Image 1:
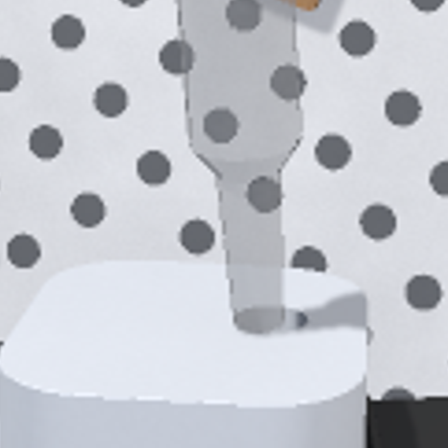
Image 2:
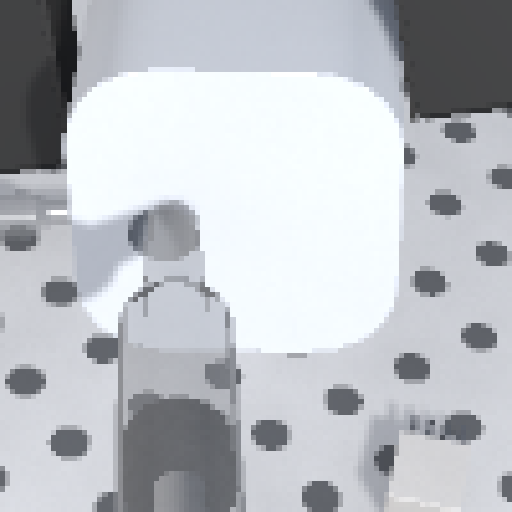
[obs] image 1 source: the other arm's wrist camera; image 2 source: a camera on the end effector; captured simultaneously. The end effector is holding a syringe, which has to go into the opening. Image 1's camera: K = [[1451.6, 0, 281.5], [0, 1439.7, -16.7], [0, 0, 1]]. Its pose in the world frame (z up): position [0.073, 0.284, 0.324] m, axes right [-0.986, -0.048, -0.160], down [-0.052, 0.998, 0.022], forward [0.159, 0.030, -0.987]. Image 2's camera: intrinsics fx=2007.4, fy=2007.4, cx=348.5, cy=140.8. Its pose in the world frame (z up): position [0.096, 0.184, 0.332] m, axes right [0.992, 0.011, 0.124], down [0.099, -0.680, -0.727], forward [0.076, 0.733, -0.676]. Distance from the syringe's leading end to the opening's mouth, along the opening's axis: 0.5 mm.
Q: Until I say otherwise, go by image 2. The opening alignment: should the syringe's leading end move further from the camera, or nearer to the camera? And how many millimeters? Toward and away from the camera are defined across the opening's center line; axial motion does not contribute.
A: 2 mm further

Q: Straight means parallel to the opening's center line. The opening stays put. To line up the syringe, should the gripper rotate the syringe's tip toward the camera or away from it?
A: Rotate the tip 9° toward the camera.

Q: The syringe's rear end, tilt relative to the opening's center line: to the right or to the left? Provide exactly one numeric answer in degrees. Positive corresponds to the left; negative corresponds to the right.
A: -4

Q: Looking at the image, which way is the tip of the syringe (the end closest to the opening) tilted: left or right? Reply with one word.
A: left
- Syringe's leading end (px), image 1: [259, 321]
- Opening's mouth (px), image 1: [271, 318]
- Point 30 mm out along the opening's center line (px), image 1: [282, 0]
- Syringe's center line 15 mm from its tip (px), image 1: [248, 169]
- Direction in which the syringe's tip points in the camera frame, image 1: [0.06, 0.96, 0.26]
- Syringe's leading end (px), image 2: [172, 221]
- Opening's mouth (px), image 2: [163, 235]
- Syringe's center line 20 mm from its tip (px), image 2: [175, 341]
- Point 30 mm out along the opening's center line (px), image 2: [137, 463]
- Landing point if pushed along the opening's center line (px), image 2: [173, 217]
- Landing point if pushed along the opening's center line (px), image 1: [259, 326]
